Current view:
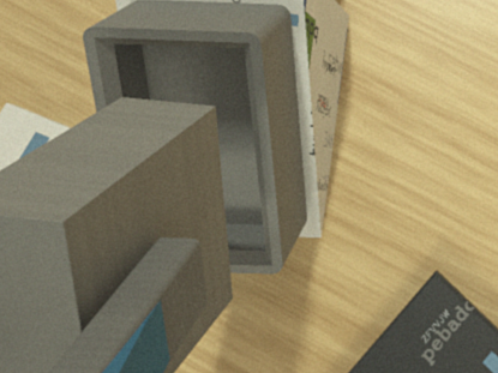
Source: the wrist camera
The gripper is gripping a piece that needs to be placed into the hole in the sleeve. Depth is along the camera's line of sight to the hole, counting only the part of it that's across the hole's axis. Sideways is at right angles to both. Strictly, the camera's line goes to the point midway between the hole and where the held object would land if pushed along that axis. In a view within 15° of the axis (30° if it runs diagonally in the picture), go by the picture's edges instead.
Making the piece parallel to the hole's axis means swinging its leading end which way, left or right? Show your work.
Leading end at [179, 201]
20 mm back along its center line: [85, 287]
If it were straight, that would be at [102, 293]
The difference has a component of 17.2 px left
At about 7.99 px/mm, that's 17.2 / 7.99 = 2.2 mm
Its back end leans asin(2.2 / 20) = 6° that way, so its leading end points right
=> Left

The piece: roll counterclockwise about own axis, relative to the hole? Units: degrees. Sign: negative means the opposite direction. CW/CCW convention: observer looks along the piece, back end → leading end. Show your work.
Across its leading end, its midline runs from [135, 196] to [224, 206]
Matched to the hole, that would run from [135, 197] to [224, 205]
So it's rolled about 1° clockwise
=> -1

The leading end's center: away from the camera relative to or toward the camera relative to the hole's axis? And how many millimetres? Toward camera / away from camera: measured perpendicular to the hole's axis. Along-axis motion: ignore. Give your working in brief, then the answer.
Leading end at [179, 201], hole at [188, 158]
Gap along the axis ≈ 14.0 mm
Pushed straight in, it lands at [219, 154]
Its miss has a component of 21.1 px toward the camera
Scale that way ≈ 4.88 px/mm
Offset = 21.1 / 4.88 = 4.3 mm
=> Toward, 4.3 mm

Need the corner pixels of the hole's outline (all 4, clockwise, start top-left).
[107, 47], [239, 52], [261, 257], [142, 254]

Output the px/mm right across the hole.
5.9

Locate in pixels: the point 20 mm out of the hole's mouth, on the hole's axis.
[123, 230]

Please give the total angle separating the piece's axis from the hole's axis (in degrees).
7°
